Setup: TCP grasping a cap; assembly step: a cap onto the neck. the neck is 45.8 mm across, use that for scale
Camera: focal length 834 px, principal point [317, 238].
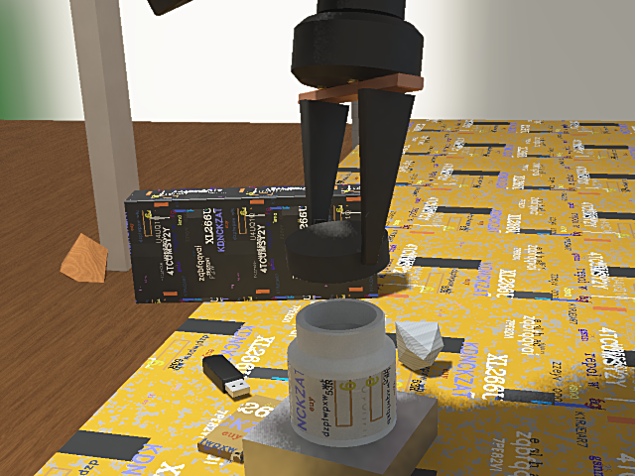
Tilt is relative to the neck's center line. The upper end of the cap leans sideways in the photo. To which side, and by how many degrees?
Left, 3°
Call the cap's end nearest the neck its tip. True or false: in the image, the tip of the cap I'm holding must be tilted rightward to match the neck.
False
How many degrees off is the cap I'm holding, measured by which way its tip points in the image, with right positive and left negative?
3°
